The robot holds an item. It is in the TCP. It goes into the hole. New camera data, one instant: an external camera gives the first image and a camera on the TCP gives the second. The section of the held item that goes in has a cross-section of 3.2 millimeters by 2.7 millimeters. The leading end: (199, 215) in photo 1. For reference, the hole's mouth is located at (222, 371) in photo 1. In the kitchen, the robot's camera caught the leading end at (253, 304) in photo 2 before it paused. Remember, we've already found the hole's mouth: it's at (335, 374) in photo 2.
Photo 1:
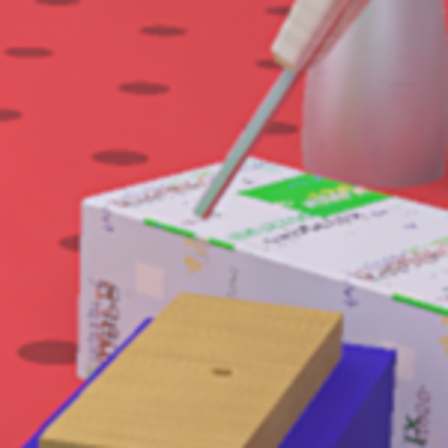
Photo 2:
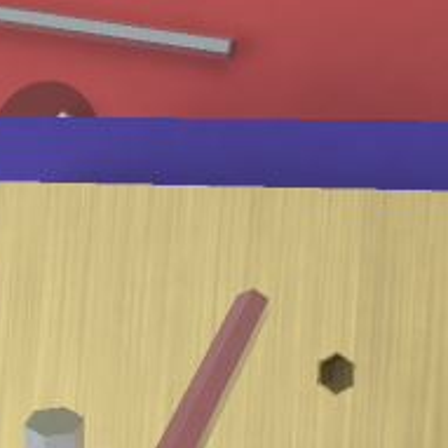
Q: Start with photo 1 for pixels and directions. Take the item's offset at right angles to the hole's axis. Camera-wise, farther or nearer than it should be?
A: Farther
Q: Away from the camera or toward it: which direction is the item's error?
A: Away from the camera.
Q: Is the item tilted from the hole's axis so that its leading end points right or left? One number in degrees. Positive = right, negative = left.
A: -30.0
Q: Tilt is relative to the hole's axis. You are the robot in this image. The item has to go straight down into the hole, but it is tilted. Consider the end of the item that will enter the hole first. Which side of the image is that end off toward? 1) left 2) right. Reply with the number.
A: 1
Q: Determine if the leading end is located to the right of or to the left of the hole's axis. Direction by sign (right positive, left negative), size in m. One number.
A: -0.0050
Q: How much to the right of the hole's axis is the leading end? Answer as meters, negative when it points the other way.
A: -0.0050
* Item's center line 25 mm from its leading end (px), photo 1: (280, 93)
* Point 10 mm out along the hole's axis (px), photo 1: (225, 315)
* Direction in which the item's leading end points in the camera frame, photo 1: [-0.52, 0.81, 0.27]
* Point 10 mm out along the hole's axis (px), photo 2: (302, 372)
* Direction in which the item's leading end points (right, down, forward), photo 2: [0.11, -0.41, 0.90]
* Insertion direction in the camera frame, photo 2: [0.25, 0.08, 0.96]
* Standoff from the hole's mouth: 0.0266 m
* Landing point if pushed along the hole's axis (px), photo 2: (350, 319)
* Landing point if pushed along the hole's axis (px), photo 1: (193, 364)
